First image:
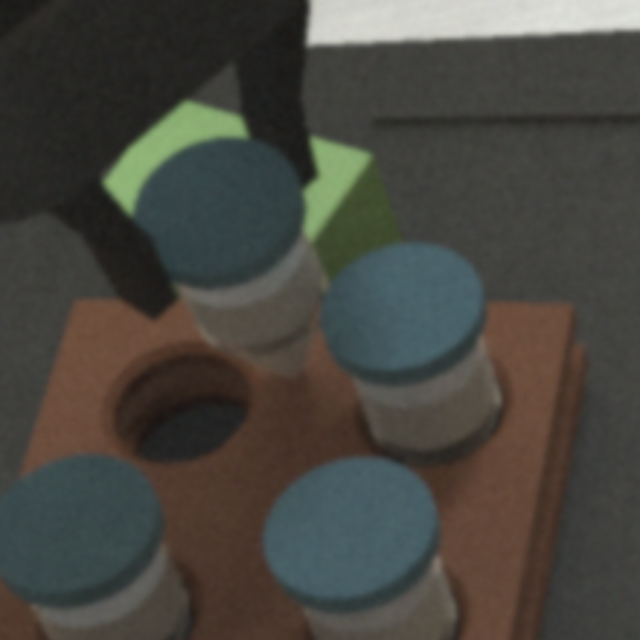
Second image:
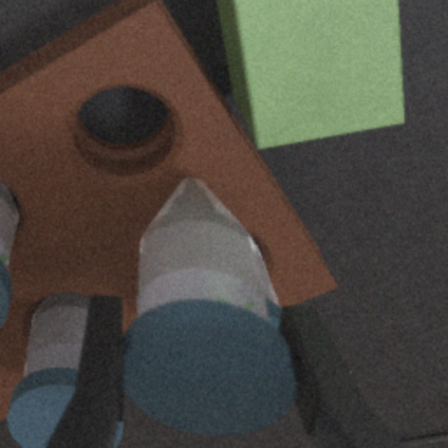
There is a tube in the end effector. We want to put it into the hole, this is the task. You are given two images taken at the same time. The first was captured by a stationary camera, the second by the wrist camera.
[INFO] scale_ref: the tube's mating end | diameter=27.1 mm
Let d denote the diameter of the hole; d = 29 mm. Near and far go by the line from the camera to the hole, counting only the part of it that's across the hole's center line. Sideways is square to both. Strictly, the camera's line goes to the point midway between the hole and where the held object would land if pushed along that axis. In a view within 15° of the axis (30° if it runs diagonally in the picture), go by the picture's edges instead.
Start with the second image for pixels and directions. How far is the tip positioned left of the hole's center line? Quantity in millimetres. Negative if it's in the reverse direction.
-17

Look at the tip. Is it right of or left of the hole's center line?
right

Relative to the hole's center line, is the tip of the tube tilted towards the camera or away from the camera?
towards

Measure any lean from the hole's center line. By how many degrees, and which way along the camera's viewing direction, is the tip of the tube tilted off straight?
3° toward the camera

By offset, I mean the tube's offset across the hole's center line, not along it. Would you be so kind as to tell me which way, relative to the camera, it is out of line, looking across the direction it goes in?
Away from the camera

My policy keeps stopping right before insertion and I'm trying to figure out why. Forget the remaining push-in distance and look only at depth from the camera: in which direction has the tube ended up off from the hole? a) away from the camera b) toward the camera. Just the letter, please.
a

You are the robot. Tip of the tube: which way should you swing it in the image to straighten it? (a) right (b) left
b

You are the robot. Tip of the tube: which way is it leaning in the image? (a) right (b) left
a
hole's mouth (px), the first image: (180, 401)
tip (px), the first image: (291, 363)
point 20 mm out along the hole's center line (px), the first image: (153, 341)
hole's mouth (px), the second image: (123, 136)
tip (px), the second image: (192, 187)
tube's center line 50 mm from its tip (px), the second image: (203, 347)
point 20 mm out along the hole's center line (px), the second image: (126, 178)
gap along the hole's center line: 3 mm
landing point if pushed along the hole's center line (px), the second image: (190, 181)
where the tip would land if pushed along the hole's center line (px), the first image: (294, 371)

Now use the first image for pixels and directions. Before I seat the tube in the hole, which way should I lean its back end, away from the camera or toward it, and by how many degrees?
Away from the camera, by 6 degrees.

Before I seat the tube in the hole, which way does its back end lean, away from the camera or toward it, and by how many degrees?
Toward the camera, by 6 degrees.
